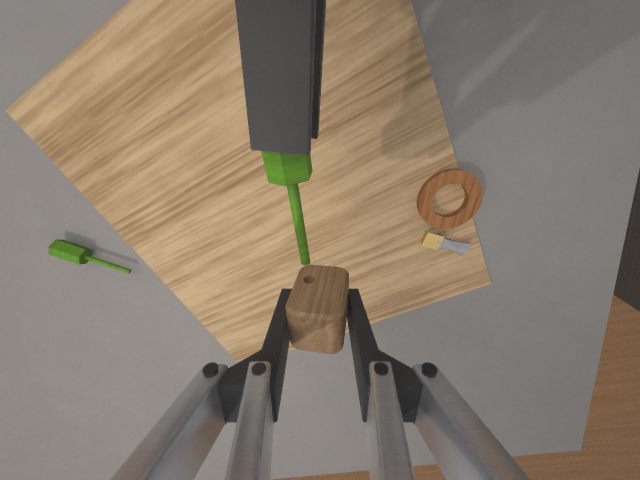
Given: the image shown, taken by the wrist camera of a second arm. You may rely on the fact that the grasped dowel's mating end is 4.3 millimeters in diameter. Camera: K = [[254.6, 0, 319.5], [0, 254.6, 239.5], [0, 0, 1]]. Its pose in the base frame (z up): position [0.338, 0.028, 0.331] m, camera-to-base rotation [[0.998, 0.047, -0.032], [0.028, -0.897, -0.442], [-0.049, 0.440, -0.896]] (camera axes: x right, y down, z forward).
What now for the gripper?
Tilt the grasped dowel's rear end 4° right and 3° away from the camera, pivoting on its tip. Shift the grasped dowel 1.2 mm right and 3.6 mm toward the camera. Then guide it straight in.
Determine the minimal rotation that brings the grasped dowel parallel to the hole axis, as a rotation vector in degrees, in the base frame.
[-4, 0, -4]
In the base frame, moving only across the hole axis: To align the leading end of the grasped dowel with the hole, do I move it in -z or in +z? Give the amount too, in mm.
+z, 3.4 mm
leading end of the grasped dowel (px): [305, 262]
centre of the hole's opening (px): [309, 279]
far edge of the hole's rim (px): [309, 275]
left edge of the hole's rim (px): [303, 280]
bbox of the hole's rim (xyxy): [303, 275, 315, 283]
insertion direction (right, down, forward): [0.03, 0.85, 0.52]
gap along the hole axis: 7.4 mm
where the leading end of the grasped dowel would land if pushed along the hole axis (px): [306, 274]
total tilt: 5°
